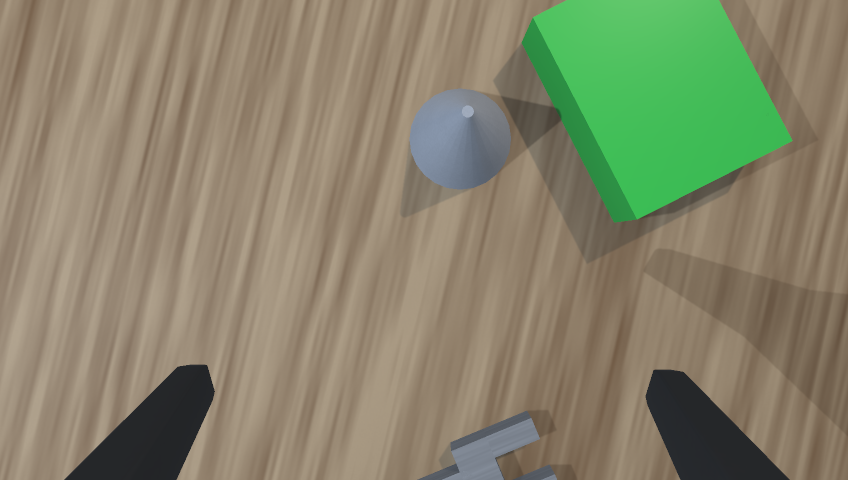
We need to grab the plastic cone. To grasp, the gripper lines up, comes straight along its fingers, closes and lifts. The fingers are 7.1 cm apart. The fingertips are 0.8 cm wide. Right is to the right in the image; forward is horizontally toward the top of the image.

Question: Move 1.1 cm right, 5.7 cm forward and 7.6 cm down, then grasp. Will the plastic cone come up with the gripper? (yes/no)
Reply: no
